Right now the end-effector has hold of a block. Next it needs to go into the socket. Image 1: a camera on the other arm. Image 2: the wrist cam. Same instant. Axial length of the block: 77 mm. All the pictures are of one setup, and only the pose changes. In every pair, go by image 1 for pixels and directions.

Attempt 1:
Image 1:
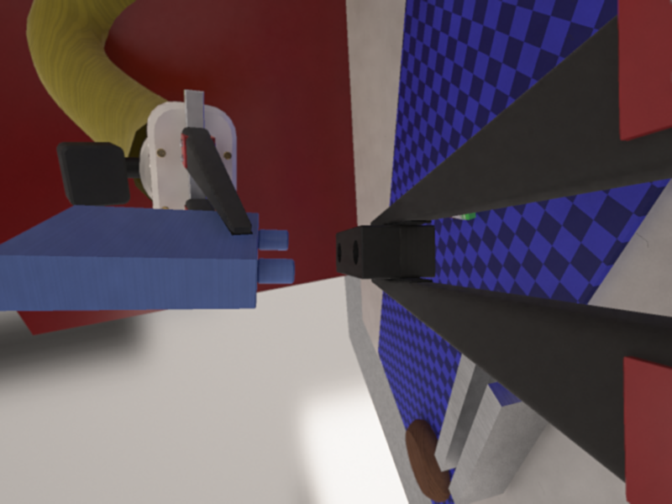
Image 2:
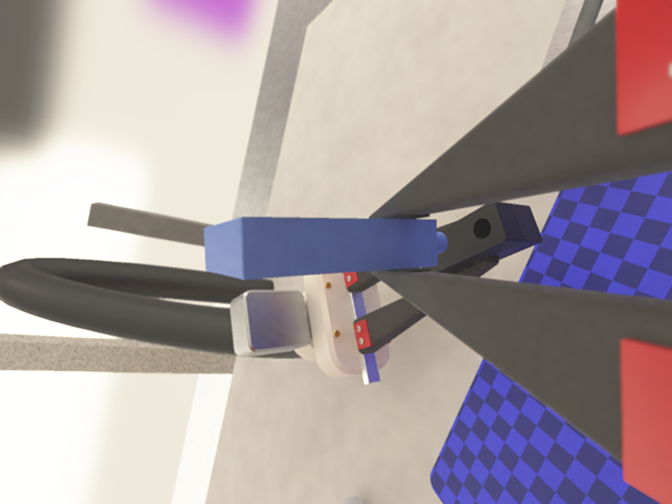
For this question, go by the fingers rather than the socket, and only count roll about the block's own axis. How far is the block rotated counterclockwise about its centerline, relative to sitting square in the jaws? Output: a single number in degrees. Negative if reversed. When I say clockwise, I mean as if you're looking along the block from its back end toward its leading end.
0
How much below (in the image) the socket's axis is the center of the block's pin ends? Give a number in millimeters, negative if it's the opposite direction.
+0.3
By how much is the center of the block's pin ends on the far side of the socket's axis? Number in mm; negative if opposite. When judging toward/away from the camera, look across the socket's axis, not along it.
-2.6
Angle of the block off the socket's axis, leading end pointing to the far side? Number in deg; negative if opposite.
+2
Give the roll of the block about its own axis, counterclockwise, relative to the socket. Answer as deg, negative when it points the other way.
-21
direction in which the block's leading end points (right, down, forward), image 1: [0.98, 0.02, 0.20]

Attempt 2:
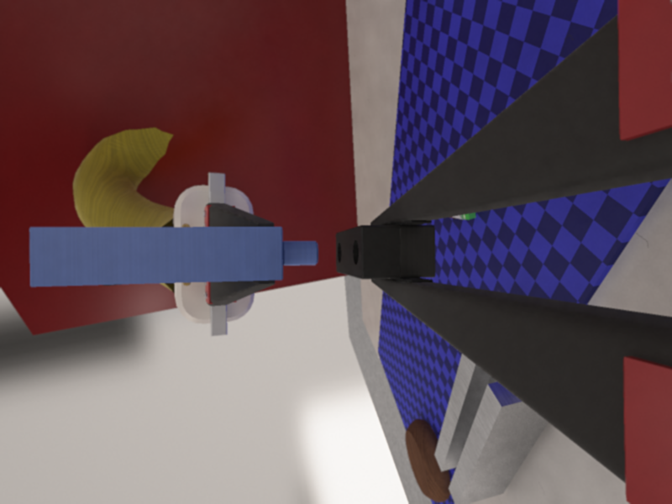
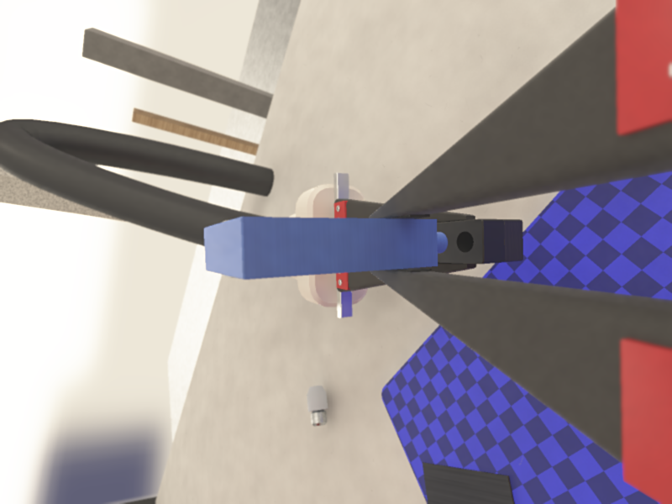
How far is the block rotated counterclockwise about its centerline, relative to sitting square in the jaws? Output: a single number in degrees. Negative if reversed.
0
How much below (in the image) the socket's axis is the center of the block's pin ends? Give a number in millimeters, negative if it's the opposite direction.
0.0
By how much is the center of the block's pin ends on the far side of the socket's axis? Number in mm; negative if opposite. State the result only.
0.0
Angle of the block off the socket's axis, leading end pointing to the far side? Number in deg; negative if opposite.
0
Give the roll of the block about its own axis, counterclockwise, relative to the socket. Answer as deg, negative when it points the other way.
0
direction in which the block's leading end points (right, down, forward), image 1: [0.98, -0.01, 0.17]

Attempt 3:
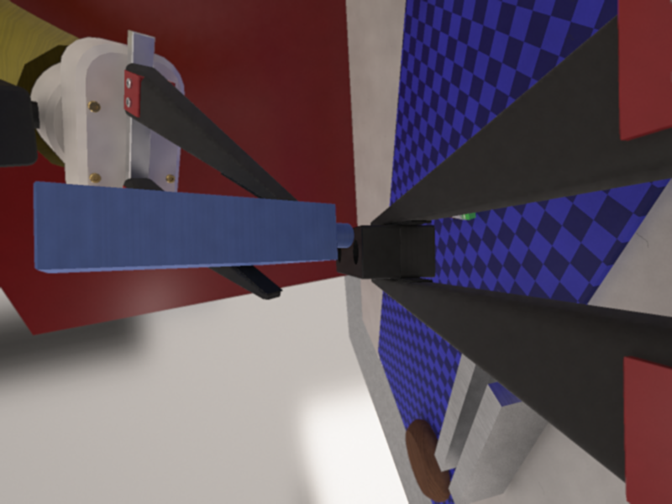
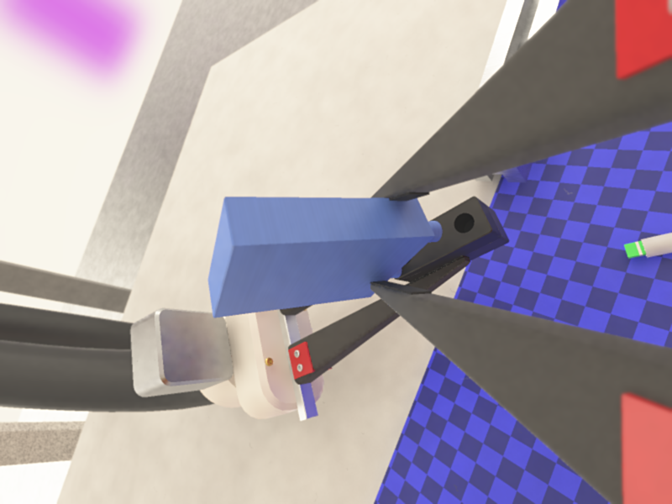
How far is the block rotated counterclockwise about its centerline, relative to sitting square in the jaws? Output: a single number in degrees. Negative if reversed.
+31
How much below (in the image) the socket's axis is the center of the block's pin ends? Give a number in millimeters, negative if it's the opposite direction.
-4.8
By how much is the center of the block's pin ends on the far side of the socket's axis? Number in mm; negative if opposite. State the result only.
-4.9
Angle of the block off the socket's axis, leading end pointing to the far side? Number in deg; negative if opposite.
+26
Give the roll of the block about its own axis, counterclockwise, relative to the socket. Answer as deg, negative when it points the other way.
+3
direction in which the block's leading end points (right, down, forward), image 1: [0.81, -0.02, 0.59]

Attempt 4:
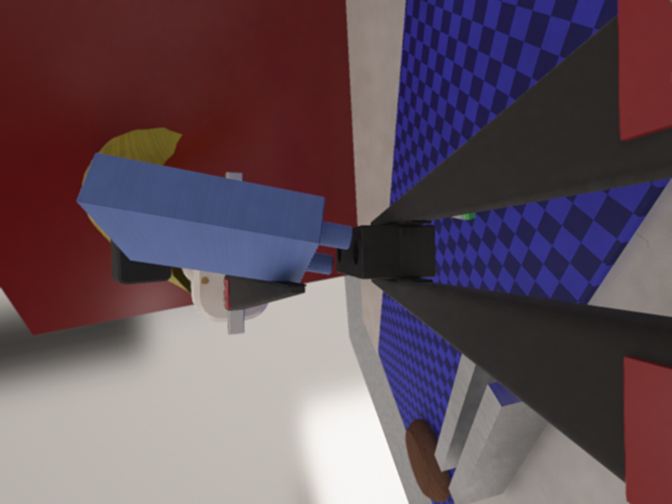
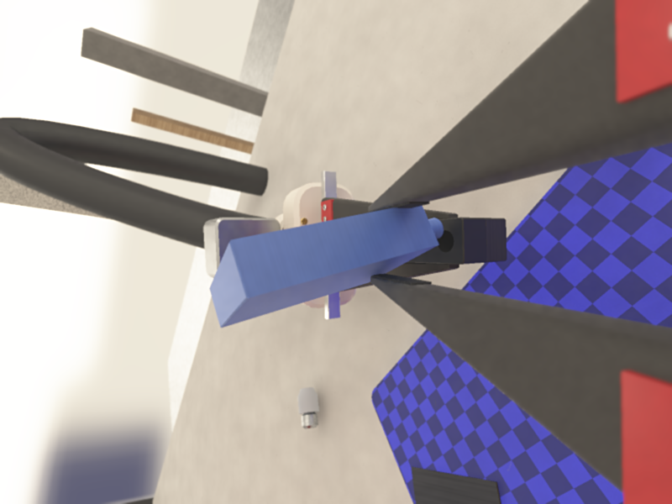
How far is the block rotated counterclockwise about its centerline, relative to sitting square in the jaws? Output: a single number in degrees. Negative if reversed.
+20
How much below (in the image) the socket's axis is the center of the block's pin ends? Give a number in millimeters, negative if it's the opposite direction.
+0.2
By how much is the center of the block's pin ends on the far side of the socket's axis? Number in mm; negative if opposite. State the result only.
0.0
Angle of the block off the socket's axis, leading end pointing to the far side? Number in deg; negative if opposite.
0
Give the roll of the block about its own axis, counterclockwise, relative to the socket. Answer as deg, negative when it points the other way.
+20
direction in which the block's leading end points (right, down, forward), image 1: [0.97, 0.16, 0.18]

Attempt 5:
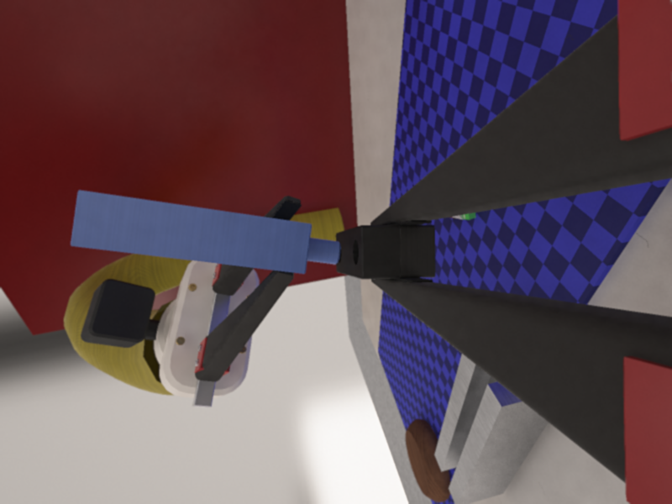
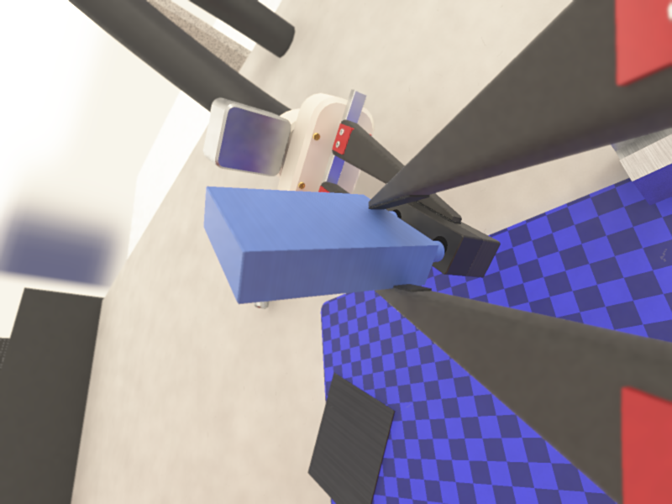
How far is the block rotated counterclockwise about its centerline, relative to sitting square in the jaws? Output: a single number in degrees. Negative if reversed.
-27
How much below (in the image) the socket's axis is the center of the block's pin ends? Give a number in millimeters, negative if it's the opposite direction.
-0.1
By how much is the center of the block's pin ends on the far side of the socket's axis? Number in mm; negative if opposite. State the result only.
+4.6
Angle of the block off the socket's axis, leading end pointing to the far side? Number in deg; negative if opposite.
0
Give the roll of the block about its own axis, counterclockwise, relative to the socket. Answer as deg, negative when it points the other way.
-1
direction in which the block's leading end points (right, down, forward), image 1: [0.98, 0.13, 0.18]

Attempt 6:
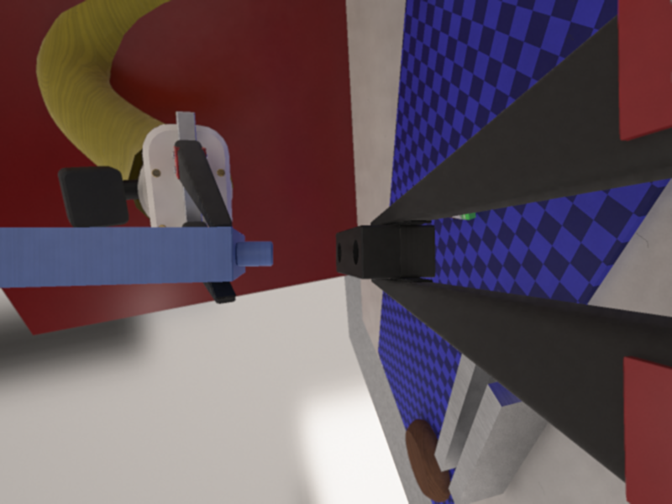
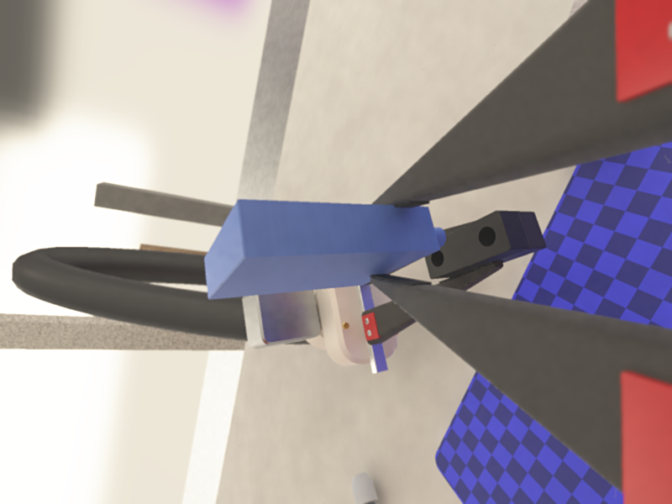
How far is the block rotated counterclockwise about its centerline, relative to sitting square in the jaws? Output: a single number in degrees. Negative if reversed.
+18
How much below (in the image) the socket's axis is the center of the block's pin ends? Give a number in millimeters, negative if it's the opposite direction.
0.0
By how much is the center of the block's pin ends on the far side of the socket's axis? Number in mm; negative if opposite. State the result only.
0.0
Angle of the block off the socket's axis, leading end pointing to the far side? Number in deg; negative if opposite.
0
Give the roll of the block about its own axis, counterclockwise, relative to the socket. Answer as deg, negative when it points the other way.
0
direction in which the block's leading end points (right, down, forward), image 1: [0.99, -0.01, 0.17]
